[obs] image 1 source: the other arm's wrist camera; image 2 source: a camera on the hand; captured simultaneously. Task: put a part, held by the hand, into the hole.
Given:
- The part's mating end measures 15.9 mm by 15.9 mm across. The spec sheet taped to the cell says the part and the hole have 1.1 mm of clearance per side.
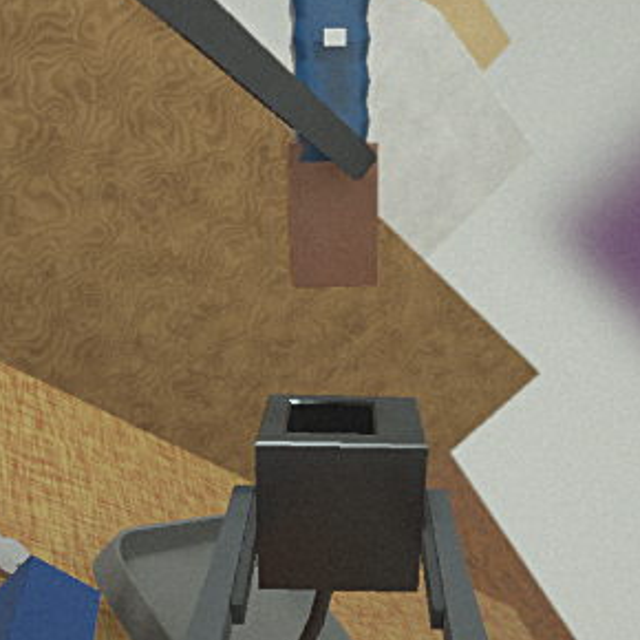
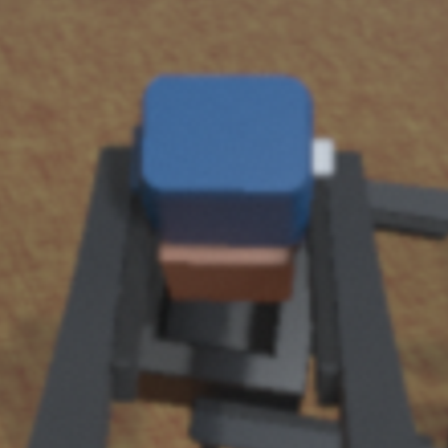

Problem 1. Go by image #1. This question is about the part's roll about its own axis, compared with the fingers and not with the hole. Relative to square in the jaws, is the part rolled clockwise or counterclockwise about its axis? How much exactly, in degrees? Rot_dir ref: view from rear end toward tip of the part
0°
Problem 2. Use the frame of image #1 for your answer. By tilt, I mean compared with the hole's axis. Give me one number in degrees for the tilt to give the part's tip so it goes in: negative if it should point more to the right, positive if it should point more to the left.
+2°
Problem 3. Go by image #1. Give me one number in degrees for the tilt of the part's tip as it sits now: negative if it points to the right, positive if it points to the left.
-2°
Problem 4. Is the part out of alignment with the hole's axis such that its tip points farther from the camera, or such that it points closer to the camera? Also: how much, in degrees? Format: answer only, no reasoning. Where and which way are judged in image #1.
1° closer
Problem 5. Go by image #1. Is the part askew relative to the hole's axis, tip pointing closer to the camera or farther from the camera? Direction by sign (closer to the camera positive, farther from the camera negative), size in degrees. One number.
1
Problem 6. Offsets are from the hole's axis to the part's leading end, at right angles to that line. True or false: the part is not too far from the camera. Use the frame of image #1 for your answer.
True
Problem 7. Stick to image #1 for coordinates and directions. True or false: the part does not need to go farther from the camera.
False
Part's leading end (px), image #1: (331, 280)
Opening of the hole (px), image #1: (331, 416)
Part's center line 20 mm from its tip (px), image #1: (330, 173)
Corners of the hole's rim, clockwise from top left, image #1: (291, 400), (372, 402), (374, 433), (285, 431)
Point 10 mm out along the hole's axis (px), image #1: (331, 371)
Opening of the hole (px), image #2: (221, 286)
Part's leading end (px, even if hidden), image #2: (233, 243)
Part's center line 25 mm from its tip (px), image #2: (229, 197)
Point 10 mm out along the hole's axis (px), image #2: (221, 272)
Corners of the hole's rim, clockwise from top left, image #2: (173, 222), (286, 238), (272, 353), (155, 336)
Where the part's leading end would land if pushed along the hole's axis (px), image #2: (231, 290)
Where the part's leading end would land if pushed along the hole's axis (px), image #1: (329, 418)
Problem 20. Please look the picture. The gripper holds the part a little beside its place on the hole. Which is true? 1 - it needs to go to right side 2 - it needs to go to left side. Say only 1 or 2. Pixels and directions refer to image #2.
2
